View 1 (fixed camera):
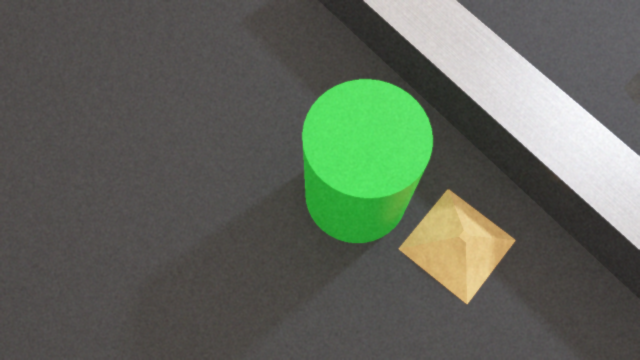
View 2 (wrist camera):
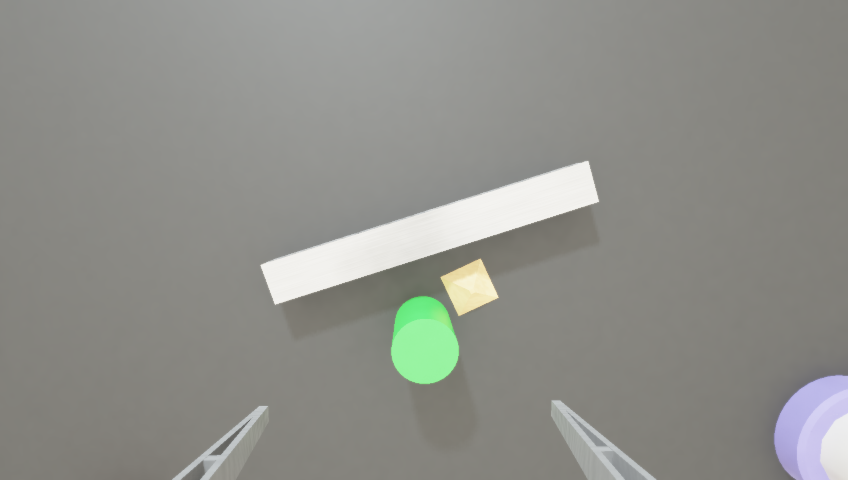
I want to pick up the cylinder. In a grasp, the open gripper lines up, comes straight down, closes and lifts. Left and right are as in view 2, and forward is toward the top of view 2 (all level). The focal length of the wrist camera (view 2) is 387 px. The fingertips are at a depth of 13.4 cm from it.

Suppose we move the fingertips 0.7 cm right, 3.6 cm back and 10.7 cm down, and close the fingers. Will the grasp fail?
Yes.
